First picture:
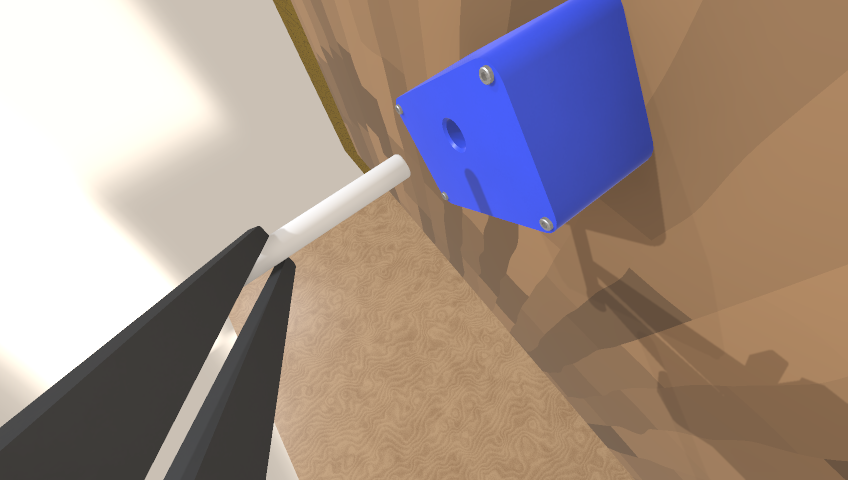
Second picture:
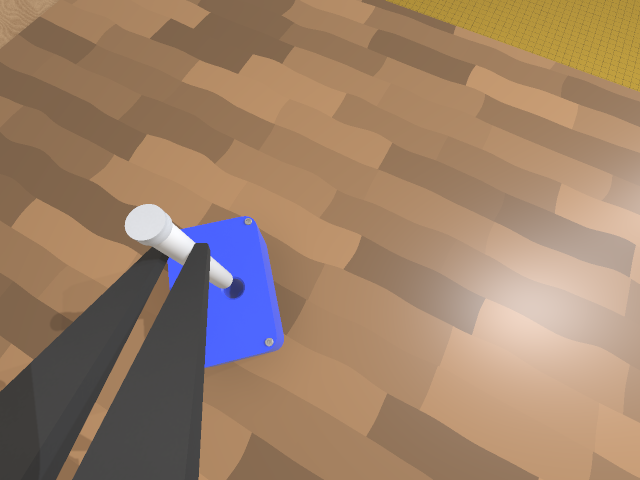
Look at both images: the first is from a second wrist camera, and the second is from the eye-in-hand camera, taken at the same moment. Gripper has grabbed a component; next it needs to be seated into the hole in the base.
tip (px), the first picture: (403,164)
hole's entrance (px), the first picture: (453,135)
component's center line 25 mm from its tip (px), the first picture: (353,197)
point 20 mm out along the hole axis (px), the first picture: (416,159)
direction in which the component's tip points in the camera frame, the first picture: [0.80, -0.57, 0.17]
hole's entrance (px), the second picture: (233,288)
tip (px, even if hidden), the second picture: (224,280)
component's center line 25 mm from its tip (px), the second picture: (210,270)
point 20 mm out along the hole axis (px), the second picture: (224,282)
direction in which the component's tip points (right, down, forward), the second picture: [-0.01, 0.34, 0.94]
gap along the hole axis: 25.8 mm
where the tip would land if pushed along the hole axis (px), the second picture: (234,288)
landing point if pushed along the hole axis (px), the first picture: (452,133)
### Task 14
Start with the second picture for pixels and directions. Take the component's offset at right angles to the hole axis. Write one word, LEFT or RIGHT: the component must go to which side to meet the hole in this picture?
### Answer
LEFT
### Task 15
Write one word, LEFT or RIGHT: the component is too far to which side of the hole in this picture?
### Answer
RIGHT
